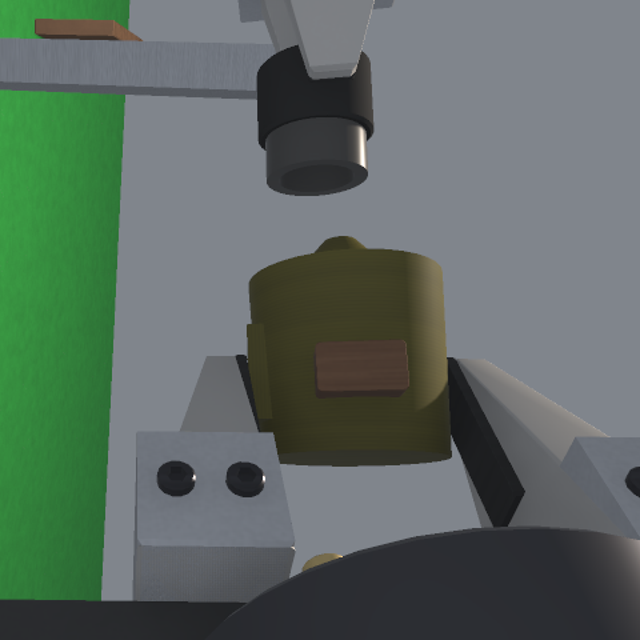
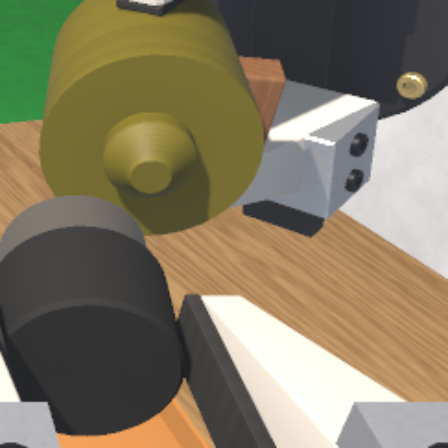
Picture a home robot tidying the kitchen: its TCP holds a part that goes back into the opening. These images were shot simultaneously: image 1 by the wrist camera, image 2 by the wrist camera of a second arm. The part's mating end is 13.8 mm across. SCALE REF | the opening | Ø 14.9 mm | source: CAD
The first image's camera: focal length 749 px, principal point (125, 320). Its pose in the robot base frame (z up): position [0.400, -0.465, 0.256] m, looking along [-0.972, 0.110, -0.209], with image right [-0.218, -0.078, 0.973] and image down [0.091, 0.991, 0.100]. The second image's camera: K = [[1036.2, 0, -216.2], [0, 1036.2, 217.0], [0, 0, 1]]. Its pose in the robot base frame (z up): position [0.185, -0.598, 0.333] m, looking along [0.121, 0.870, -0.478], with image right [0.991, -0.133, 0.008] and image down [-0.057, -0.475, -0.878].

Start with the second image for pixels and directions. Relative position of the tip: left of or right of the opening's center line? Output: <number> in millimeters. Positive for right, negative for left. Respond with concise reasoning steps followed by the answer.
Tip at (150, 177), opening at (71, 254)
Gap along the axis ≈ 17.1 mm
Pushed straight in, it lands at (168, 245)
Its miss has a component of 96.9 px right
Scale that way ≈ 7.56 px/mm
Offset = 96.9 / 7.56 = 12.8 mm
So: 12.8

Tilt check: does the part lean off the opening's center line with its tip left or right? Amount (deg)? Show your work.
Tip at (150, 177)
30 mm back along its center line: (141, 81)
If it were straight, that would be at (126, 82)
The difference has a component of 15.0 px right
At about 6.13 px/mm, that's 15.0 / 6.13 = 2.4 mm
Its tail end leans asin(2.4 / 30) = 5° that way, so its tip points left
So: Left, 5°

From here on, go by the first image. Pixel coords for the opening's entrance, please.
(316, 179)

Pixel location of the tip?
(339, 242)

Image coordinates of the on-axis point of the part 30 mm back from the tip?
(350, 406)

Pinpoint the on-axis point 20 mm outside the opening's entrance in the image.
(320, 274)

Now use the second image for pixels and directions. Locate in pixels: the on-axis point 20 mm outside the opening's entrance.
(61, 176)

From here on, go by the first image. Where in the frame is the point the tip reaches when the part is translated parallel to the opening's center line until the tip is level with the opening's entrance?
(335, 153)

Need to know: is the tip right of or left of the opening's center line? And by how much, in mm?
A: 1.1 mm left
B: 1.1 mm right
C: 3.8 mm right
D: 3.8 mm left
C
